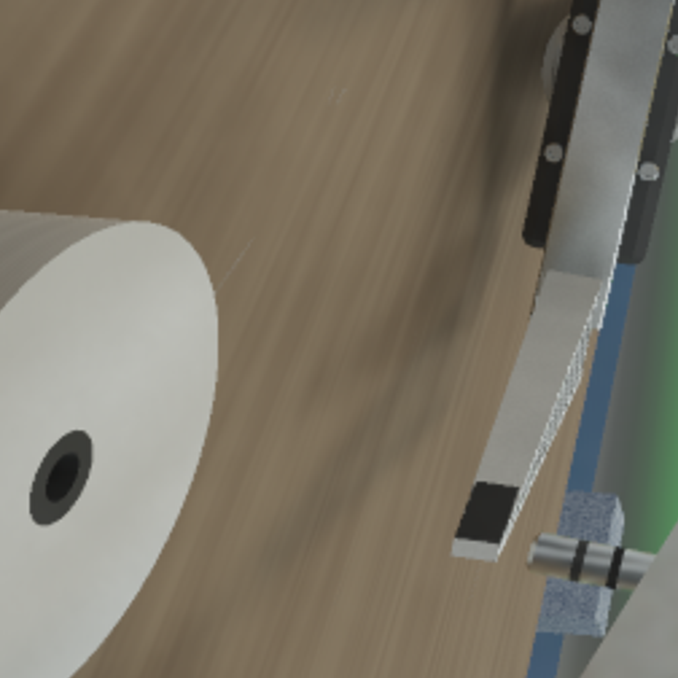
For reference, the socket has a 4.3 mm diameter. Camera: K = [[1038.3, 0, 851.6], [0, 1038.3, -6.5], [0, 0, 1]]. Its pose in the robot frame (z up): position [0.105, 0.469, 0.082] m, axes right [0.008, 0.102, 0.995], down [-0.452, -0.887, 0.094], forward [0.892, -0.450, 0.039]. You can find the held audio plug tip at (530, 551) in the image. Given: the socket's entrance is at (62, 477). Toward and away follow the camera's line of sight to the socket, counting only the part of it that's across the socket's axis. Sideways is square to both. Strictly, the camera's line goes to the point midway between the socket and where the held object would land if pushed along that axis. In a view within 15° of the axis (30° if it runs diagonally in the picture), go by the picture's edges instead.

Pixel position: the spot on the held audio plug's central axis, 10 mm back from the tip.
(634, 571)

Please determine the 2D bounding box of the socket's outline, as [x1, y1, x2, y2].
[45, 452, 78, 502]

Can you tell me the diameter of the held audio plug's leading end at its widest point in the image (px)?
30 px

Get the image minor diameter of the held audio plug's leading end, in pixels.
3 px

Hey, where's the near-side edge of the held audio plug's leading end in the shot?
(529, 551)

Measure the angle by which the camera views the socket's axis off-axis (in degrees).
60°

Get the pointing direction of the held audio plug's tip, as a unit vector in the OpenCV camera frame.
[-0.97, -0.23, -0.06]

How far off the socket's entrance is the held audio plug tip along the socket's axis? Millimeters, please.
44 mm

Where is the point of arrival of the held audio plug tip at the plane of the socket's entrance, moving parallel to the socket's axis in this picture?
(58, 516)

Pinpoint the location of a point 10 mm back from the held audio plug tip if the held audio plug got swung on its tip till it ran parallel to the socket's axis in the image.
(636, 558)

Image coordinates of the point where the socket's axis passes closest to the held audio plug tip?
(534, 512)

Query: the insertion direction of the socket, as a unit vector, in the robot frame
[0.00, 0.00, -1.00]

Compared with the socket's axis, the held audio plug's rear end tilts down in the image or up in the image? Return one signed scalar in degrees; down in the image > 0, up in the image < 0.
6

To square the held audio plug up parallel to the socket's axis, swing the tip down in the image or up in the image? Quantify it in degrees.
Down, 6°

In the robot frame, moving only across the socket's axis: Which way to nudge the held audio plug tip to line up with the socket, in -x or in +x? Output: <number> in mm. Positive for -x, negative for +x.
-2

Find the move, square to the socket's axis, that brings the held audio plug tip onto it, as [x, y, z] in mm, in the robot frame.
[1.7, 3.3, 0.0]

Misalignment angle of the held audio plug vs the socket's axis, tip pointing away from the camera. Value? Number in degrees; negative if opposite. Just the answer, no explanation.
-5

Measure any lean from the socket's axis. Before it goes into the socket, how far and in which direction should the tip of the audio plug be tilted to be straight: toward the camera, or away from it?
5° away from the camera

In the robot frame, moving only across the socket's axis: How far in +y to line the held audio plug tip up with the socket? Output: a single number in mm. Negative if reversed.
3
